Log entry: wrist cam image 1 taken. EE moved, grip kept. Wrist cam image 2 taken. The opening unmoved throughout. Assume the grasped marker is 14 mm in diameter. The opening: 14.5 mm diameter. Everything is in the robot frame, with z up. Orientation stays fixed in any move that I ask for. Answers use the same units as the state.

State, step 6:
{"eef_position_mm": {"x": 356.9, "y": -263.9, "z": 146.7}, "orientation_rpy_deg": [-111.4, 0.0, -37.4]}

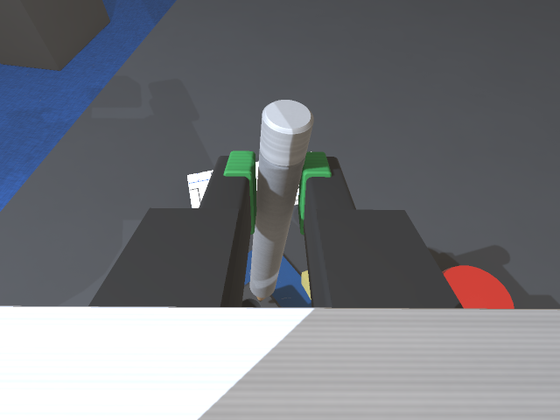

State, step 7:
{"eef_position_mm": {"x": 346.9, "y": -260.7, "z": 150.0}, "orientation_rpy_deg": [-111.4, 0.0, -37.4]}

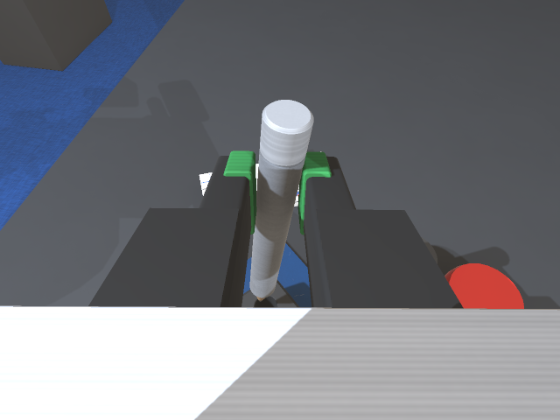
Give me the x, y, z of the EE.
{"x": 346.9, "y": -260.7, "z": 150.0}
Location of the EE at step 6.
{"x": 356.9, "y": -263.9, "z": 146.7}
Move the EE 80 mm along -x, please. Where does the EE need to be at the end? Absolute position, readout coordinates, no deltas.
{"x": 266.9, "y": -260.7, "z": 150.0}
